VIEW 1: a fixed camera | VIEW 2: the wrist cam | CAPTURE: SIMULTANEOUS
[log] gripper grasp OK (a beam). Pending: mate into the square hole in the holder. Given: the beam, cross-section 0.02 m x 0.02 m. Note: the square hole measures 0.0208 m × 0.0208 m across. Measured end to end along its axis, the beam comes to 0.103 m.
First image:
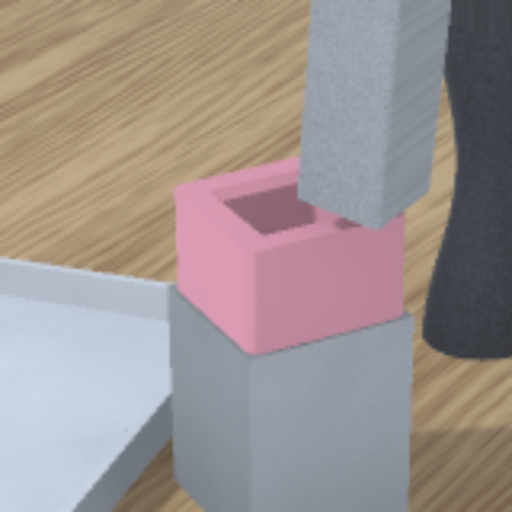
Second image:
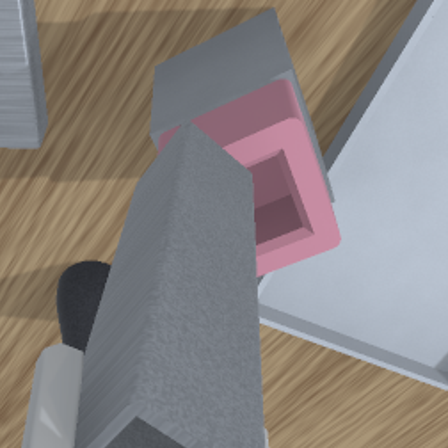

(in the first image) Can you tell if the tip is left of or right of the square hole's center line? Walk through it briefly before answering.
Tip at [363, 193], square hole at [288, 200]
Gap along the axis ≈ 5.8 mm
Pushed straight in, it lands at [362, 220]
Its miss has a component of 74.4 px right
Scale that way ≈ 4.91 px/mm
Offset = 74.4 / 4.91 = 15.2 mm
=> Right
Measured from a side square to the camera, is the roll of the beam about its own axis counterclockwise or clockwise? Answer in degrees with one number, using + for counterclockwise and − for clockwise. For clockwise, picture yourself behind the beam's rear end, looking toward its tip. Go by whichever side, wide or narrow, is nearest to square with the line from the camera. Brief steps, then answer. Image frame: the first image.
Across its tip, its midline runs from [322, 176] to [405, 210]
Square to the camera, that would run from [313, 189] to [413, 197]
So it's rolled about 31° clockwise
=> -31
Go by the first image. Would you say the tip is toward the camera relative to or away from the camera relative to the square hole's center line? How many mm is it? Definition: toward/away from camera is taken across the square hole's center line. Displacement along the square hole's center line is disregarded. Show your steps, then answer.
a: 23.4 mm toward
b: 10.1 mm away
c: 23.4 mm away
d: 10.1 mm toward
The first image: tip at [363, 193], square hole at [288, 200]
The second image: tip at [193, 182], square hole at [251, 212]
Let g be the gap along the axis, d the offset away from the first image's camera, and s the offset to the right in the first image
s ≈ 15.2 mm
In the first image it looks 1.0 mm out along the axis: 0.91 g + 0.41 d - 0.01 s = 1.0
In the second image it looks -8.9 mm out along the axis: 0.5 g + 0.84 d - 0.22 s = -8.9
Solving: g = 5.8 mm, d = -10.1 mm
=> d
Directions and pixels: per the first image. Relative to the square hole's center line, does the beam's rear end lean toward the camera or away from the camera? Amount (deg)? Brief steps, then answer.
If it were straight, the beam would be seen about 66° from end-on
It's seen about 59° from end-on
Its rear end leans 66 - 59 = 7° toward the camera, so its tip points away from the camera
=> Toward, 7°
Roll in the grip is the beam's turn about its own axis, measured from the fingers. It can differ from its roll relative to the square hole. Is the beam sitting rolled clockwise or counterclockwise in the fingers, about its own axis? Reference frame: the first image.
Clockwise
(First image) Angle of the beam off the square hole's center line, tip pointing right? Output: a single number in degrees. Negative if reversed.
-4
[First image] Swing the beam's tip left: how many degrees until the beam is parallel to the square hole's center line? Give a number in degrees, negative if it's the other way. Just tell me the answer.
-4
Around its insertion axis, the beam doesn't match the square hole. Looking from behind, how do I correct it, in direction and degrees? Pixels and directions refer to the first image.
Clockwise by 27°
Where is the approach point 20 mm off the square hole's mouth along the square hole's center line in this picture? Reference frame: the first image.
[288, 107]
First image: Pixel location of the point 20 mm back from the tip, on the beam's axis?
[371, 103]
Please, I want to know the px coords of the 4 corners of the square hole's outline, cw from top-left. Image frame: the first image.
[220, 192], [309, 171], [357, 207], [267, 229]
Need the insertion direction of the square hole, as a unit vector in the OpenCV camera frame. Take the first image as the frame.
[0.05, 0.79, 0.61]
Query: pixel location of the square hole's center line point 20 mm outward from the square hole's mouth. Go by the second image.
[256, 257]
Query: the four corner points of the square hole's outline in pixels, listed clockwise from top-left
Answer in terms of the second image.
[195, 193], [277, 159], [304, 231], [227, 260]
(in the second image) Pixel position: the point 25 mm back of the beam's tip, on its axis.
[187, 226]
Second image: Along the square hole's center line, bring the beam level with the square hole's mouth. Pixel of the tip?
[193, 170]
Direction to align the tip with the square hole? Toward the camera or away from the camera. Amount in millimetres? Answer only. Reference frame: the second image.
Away, 12.7 mm
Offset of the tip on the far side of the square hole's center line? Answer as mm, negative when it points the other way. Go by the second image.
-12.7
